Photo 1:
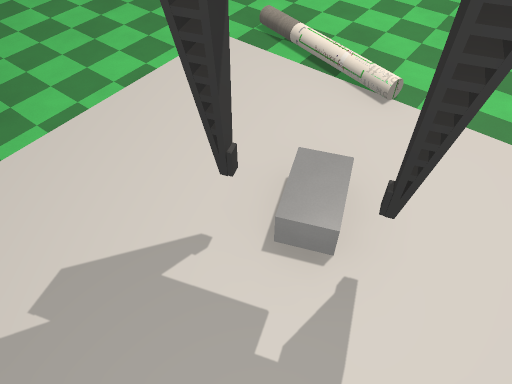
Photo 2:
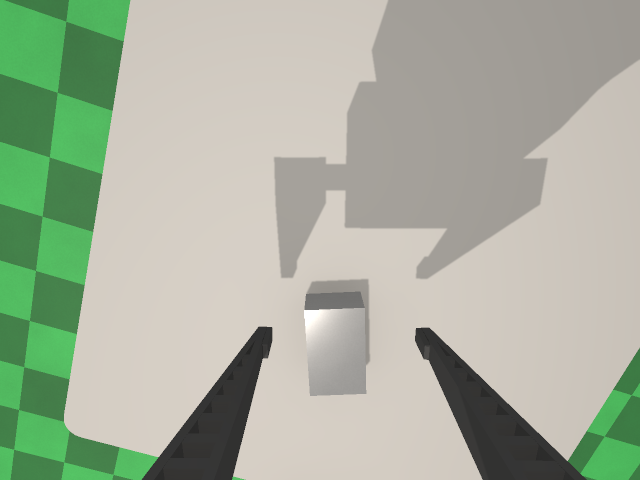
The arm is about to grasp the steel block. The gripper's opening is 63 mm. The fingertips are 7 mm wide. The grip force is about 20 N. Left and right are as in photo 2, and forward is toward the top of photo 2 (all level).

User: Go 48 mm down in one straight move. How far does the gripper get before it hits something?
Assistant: About 39 mm
